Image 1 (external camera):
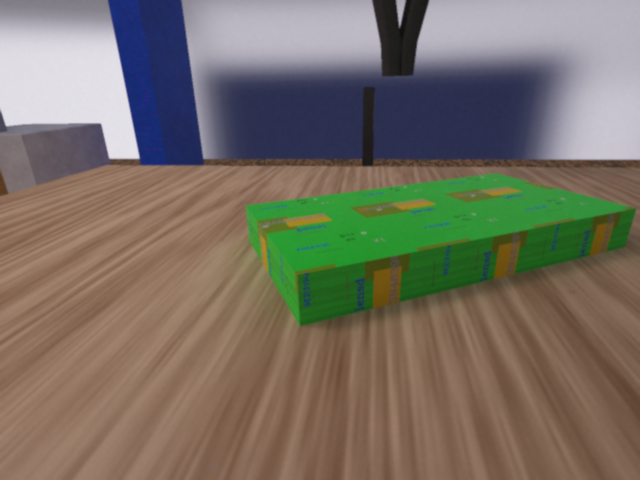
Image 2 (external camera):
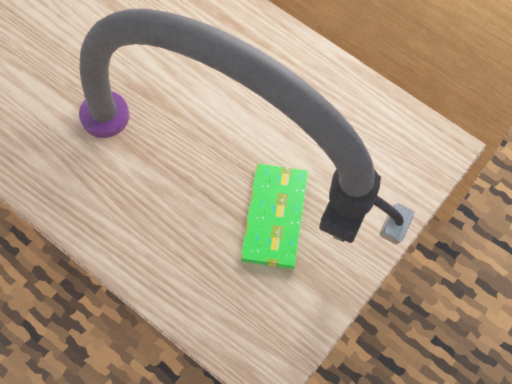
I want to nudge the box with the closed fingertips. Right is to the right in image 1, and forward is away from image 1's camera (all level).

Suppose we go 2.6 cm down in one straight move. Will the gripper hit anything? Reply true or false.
false
